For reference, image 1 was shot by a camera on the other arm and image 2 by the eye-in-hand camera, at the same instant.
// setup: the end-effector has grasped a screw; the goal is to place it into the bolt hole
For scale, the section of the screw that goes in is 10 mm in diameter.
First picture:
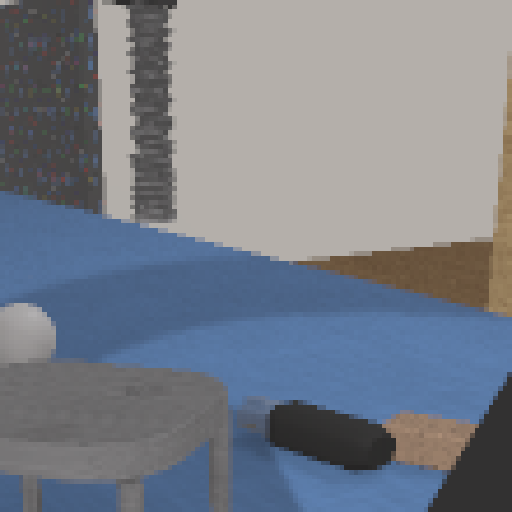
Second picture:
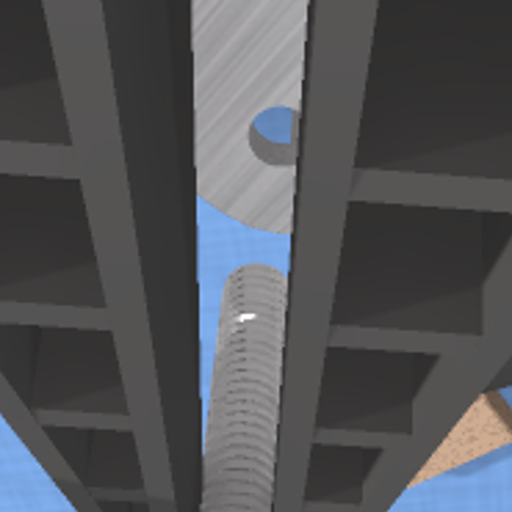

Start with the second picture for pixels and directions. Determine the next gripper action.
Move the screw 2 mm right and 3 mm to the near side. Then push it straight in.
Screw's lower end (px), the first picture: (154, 221)
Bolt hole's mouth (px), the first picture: (147, 390)
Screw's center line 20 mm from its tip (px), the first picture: (151, 117)
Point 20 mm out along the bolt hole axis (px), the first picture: (144, 300)
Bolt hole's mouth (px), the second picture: (281, 137)
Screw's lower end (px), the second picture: (258, 290)
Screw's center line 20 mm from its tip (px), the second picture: (249, 384)
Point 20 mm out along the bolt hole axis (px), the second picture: (275, 209)
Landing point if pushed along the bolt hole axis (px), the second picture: (270, 150)
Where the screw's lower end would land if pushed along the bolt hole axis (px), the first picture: (159, 391)
